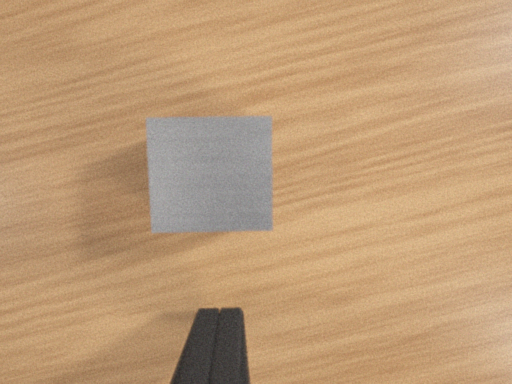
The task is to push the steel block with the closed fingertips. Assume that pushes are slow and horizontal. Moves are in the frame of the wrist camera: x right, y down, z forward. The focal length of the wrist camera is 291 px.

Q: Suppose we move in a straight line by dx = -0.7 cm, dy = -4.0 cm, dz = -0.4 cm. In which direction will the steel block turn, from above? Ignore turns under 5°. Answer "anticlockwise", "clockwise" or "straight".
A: clockwise
